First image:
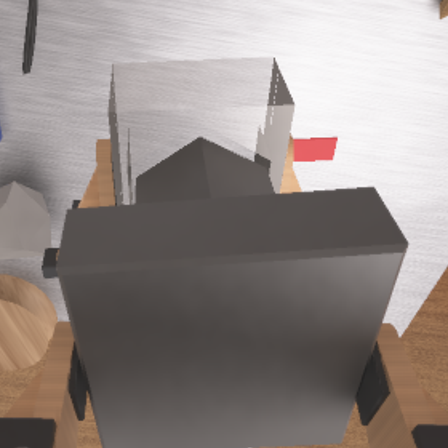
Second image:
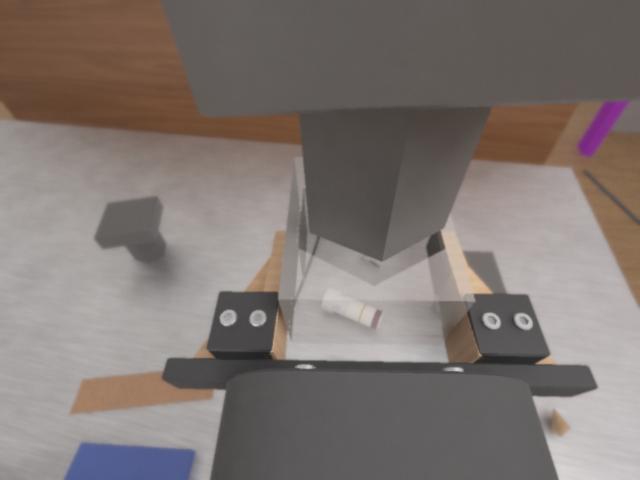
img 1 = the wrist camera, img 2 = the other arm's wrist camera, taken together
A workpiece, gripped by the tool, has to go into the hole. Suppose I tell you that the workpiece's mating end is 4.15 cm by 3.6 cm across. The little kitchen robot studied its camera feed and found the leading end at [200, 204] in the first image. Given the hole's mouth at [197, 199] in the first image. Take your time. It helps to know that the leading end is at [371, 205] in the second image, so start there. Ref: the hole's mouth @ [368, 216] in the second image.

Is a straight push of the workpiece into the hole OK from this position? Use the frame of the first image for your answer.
Not yet. Swing the workpiece's back end 3° away from the camera, pivoting on its leading end. Twist it 3° clockwise, as seen from its back end. Then push it straight in.
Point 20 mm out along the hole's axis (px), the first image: [202, 241]
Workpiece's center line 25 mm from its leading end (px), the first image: [207, 255]
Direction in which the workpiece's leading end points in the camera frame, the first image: [0.00, -0.71, 0.70]
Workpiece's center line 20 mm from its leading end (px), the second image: [379, 146]
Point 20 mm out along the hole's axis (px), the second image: [375, 163]
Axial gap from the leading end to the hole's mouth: 4 mm
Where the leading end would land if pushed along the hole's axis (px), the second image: [370, 214]
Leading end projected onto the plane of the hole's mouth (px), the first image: [199, 196]
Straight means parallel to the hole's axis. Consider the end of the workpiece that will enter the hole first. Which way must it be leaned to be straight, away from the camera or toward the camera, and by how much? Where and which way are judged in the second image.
Away from the camera, 3°
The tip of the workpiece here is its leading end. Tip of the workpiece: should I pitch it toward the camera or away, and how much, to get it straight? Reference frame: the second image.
Away, 3°
